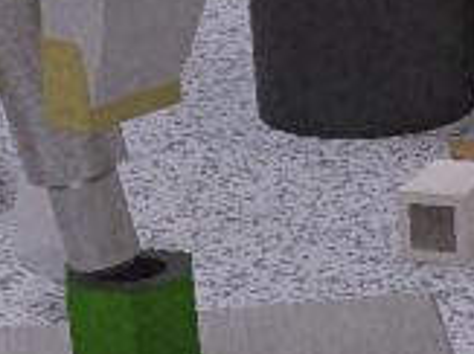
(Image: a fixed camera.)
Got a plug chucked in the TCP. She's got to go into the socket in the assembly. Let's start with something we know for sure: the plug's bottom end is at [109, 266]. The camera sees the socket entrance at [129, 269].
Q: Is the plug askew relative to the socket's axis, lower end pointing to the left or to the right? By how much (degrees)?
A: right, 11 degrees

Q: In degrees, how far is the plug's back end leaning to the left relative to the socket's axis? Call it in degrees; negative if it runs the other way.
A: +11

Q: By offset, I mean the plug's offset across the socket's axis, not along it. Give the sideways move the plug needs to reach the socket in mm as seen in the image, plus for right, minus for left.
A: +2.5 mm

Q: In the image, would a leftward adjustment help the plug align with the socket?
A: No
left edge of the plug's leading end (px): [84, 273]
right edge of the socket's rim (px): [167, 265]
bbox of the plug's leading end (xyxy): [84, 255, 133, 276]
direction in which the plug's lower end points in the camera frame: [0.22, 0.88, 0.41]
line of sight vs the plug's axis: 72 degrees

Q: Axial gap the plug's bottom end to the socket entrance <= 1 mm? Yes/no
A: yes
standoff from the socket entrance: 0.8 mm
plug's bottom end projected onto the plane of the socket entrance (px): [109, 271]
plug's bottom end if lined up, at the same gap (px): [128, 263]
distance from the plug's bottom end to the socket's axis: 2.5 mm
